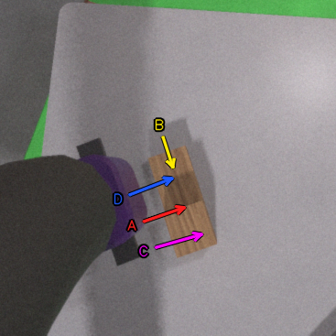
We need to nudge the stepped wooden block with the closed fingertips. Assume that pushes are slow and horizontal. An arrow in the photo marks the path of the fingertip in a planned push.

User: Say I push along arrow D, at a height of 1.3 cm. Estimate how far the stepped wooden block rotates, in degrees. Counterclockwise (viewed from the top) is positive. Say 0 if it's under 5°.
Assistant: -22
